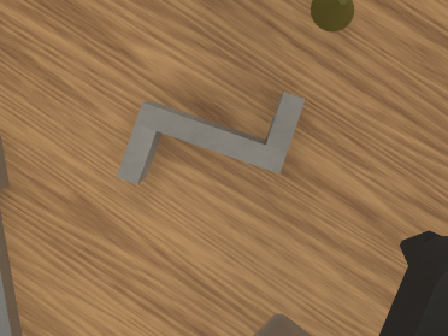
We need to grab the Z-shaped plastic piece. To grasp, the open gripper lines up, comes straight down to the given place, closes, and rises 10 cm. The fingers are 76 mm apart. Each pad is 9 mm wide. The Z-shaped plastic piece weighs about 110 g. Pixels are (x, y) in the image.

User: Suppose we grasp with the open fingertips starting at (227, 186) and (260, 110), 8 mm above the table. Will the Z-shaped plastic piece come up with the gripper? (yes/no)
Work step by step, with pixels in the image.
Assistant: Way in: clear.
The fingers overlap it by 18 mm from their tips.
Width at the pads: 20 mm
Once gripped, the pads press on it head-on.
Weight: about 110 g
Center of mass: (212, 135), 31 mm horizontally from the middle of where it's gripped
The pads can hold that.
Answer: yes
